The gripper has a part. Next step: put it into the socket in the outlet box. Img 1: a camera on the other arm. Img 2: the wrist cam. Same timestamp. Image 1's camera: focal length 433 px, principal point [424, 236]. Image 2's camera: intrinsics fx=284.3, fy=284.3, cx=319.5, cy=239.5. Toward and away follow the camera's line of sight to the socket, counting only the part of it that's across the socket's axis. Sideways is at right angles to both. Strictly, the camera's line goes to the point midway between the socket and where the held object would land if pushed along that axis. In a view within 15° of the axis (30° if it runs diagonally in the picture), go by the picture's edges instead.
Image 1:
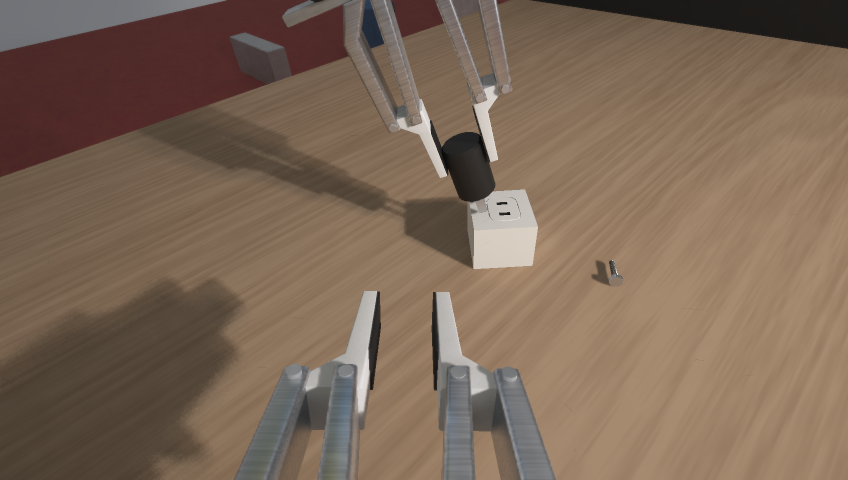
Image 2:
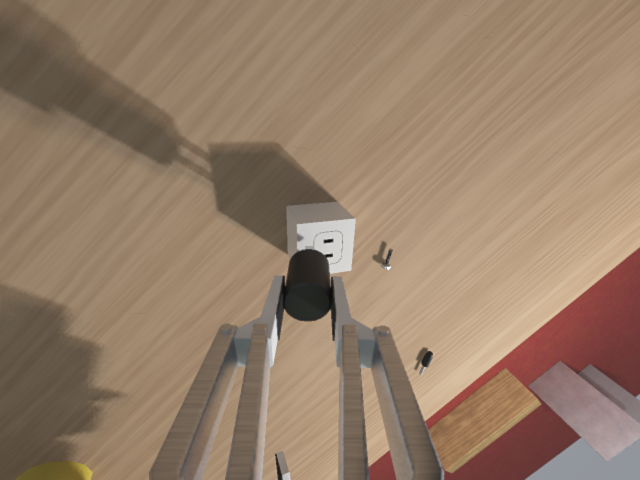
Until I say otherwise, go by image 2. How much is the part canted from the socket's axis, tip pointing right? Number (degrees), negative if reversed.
14
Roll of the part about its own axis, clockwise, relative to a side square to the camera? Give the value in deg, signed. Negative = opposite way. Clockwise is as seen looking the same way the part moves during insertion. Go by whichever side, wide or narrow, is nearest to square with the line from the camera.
-2
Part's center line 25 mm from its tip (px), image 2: [308, 273]
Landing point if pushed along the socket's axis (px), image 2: [308, 252]
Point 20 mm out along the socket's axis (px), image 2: [337, 261]
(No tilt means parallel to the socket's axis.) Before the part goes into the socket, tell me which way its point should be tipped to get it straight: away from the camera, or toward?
Toward
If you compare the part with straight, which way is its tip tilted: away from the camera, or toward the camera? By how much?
Away from the camera, 8 degrees
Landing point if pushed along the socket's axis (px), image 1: [482, 210]
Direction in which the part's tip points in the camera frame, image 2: [-0.01, -0.46, 0.89]
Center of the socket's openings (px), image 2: [328, 248]
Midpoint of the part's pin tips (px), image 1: [482, 206]
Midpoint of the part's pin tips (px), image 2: [309, 254]
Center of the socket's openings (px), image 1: [503, 208]
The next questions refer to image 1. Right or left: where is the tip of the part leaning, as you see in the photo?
right
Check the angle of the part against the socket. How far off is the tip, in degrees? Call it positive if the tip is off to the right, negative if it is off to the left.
+16°
